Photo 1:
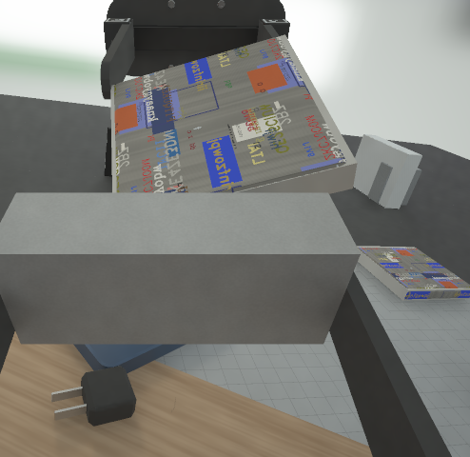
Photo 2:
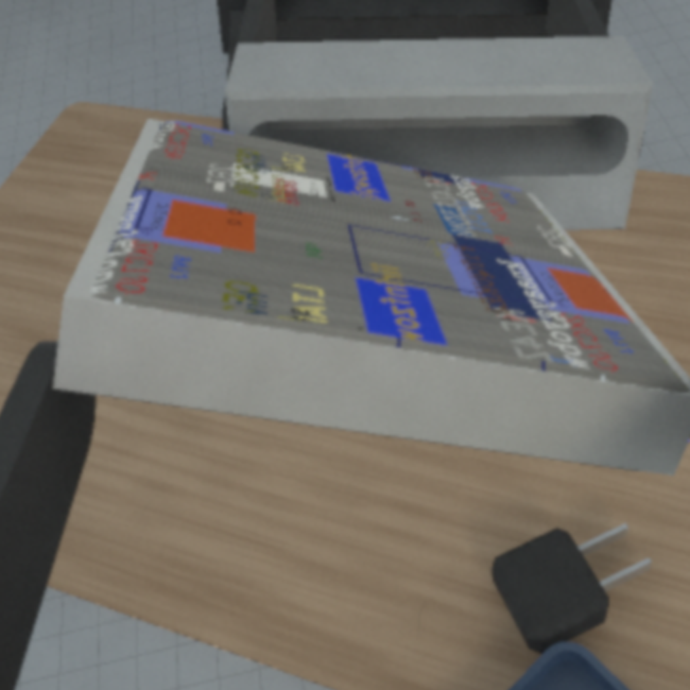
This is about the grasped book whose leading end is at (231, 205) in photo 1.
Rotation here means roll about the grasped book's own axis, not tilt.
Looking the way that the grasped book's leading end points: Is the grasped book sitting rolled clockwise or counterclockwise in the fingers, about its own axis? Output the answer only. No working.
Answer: Clockwise
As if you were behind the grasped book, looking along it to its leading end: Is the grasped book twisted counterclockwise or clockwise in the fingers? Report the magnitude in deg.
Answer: Clockwise, 14°
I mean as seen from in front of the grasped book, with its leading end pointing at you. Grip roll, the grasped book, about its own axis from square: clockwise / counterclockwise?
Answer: Counterclockwise
